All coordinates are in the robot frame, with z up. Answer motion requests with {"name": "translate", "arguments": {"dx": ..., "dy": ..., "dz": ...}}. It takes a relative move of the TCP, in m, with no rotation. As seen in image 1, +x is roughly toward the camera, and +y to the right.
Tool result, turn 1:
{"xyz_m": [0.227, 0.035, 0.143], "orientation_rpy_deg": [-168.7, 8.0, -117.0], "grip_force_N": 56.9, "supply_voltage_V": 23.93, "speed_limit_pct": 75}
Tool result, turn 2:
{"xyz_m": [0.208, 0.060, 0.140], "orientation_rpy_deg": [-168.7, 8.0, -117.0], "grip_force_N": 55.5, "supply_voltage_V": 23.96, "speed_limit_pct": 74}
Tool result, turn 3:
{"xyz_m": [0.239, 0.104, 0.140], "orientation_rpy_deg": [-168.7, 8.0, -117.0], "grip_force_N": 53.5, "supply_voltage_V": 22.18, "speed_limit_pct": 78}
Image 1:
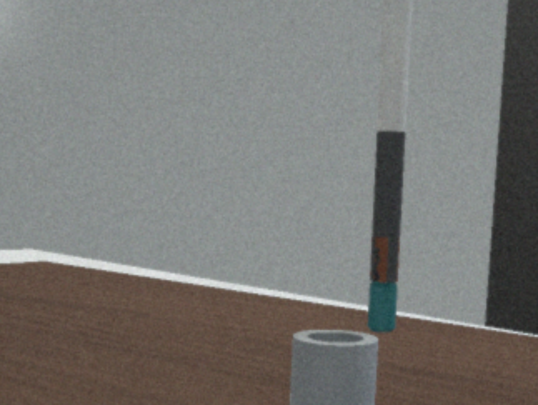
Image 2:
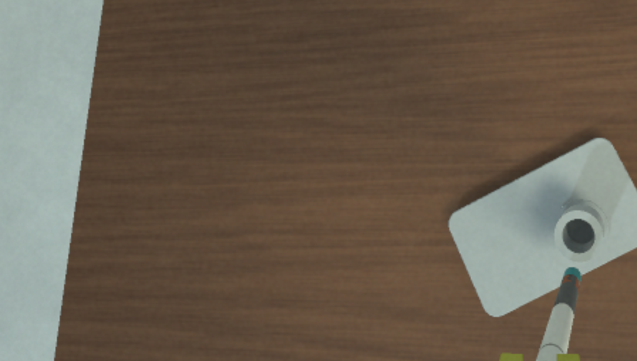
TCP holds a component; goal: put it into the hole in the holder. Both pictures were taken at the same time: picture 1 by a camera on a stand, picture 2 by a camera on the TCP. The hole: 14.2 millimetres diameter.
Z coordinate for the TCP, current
0.140 m
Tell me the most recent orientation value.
[-168.7, 8.0, -117.0]
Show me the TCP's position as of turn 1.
[0.227, 0.035, 0.143]
